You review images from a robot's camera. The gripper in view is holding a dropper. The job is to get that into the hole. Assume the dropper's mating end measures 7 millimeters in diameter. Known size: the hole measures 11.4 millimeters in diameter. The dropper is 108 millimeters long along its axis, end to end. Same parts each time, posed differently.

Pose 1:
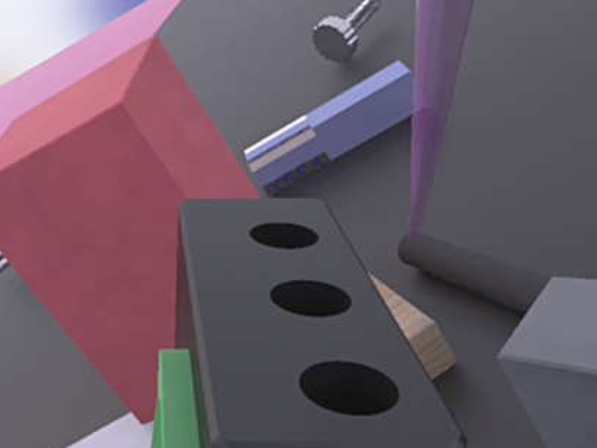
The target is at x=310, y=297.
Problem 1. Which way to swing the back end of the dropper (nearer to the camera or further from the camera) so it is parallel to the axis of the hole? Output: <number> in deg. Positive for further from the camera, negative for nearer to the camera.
2
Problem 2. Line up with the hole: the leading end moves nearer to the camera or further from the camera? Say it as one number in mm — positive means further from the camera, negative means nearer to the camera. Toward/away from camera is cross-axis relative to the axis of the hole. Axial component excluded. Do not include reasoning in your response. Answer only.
1.4
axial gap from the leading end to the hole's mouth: 11.3 mm

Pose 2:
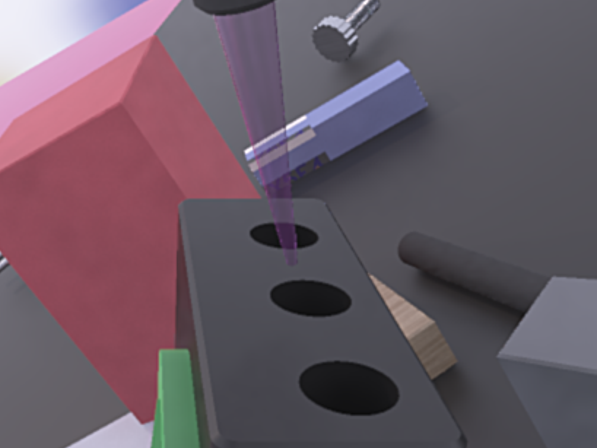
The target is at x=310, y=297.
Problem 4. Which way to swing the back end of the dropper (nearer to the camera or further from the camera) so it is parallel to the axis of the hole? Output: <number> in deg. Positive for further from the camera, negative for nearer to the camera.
11
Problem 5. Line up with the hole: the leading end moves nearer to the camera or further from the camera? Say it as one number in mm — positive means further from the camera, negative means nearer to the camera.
4.5
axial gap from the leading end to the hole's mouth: 7.2 mm

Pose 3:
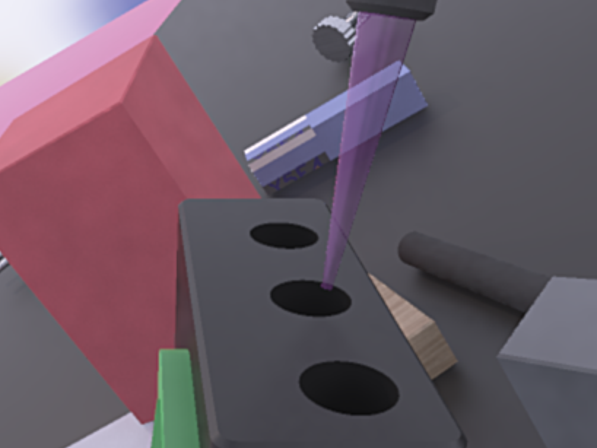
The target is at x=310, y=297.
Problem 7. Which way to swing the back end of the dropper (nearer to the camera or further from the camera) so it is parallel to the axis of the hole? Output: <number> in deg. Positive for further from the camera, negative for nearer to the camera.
-9
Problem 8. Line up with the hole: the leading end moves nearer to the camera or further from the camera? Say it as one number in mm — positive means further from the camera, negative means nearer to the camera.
2.7
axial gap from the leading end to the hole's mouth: 3.2 mm

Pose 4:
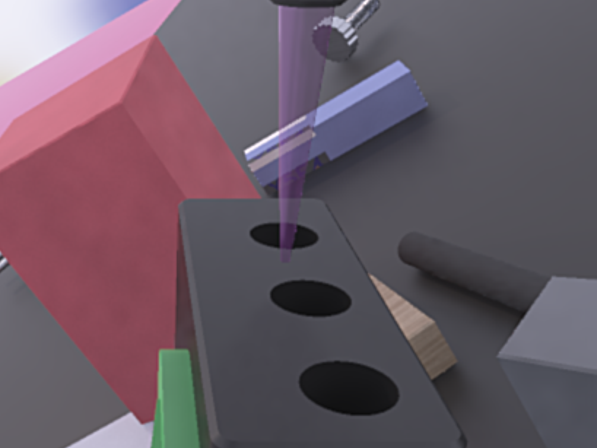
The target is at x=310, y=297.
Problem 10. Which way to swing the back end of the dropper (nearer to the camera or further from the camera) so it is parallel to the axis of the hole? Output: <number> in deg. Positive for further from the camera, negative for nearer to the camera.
0
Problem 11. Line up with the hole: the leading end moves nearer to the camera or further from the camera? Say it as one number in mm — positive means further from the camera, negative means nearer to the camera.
-3.6
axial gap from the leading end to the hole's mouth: 3.6 mm

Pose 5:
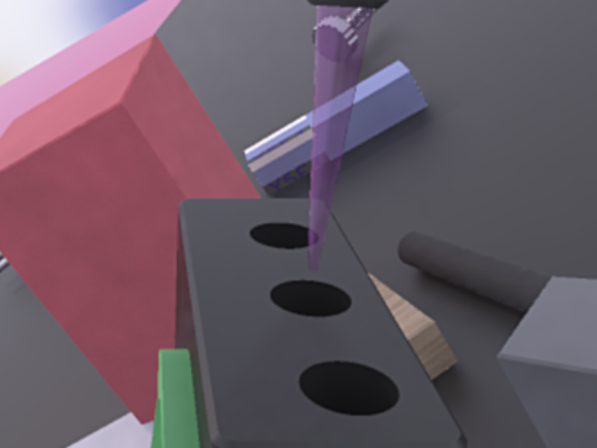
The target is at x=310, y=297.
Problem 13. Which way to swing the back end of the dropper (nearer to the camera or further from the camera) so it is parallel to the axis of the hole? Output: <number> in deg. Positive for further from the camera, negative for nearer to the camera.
-7
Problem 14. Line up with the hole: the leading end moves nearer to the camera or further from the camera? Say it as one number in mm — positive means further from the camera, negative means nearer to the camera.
-2.2
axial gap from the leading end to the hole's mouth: 3.2 mm

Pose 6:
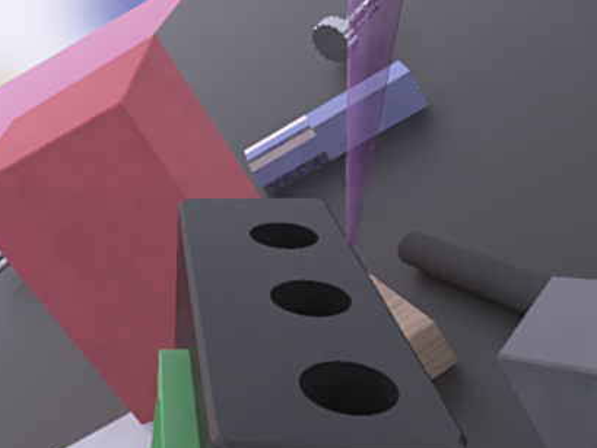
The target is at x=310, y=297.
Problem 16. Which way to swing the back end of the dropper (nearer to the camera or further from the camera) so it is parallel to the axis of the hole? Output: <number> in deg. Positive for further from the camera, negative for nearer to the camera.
-4
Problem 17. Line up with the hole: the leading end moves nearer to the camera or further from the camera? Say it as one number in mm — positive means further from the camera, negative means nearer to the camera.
2.8
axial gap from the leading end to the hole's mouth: 10.1 mm

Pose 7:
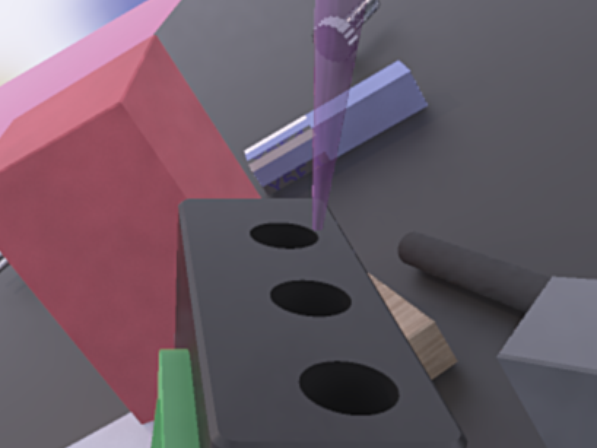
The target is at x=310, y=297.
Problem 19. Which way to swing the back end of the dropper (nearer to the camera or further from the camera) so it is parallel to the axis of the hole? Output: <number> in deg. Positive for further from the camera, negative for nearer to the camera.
0
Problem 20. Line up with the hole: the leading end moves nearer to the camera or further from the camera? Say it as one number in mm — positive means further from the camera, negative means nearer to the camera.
0.0
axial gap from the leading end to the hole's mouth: 10.5 mm

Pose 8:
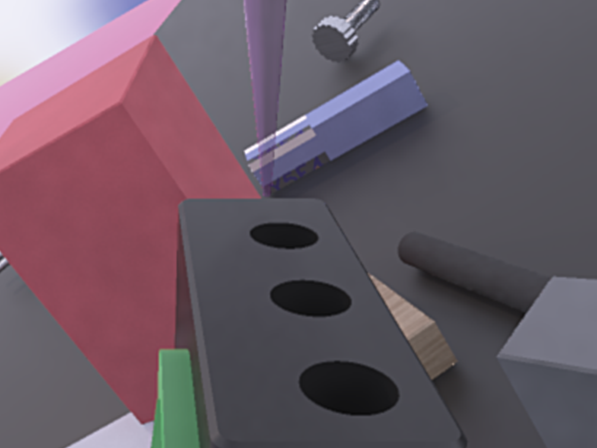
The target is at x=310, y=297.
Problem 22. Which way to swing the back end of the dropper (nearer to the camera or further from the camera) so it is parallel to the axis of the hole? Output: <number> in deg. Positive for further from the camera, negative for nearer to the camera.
6
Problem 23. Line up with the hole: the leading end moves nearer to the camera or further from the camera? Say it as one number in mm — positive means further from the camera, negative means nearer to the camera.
-33.0
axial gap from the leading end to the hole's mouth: 2.7 mm
